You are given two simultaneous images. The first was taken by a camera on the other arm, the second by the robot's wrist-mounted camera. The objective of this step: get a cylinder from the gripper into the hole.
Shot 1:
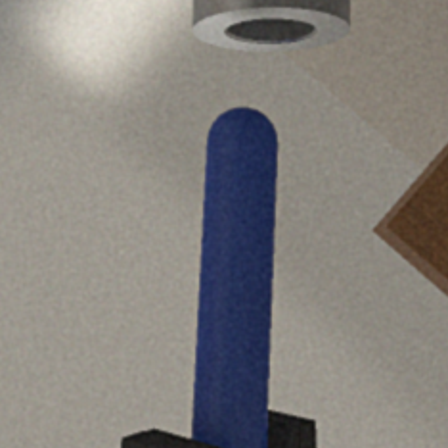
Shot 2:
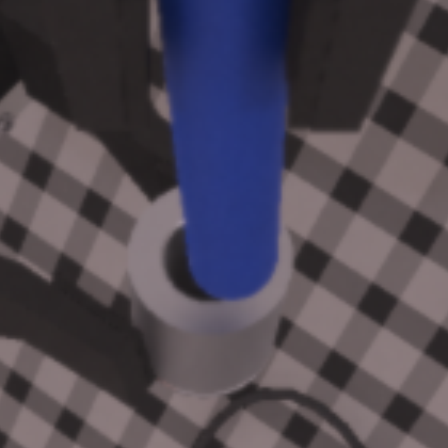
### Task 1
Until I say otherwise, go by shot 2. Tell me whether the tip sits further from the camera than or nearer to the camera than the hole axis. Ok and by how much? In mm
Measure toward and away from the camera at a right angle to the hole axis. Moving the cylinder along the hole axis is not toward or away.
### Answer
Nearer, 8.0 mm
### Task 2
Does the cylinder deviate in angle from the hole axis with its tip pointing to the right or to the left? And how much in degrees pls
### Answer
Right, 4°
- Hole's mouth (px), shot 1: x=270, y=32
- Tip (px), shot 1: x=244, y=108
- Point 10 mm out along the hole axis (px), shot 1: x=271, y=90
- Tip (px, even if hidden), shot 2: x=233, y=274
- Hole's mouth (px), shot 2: x=210, y=256
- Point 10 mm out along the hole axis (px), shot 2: x=212, y=227
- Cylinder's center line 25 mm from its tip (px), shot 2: x=230, y=188
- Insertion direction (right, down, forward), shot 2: [0.01, 0.22, 0.98]
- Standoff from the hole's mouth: 11.7 mm
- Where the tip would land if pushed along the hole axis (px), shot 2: x=229, y=305
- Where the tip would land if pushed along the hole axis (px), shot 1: x=244, y=43
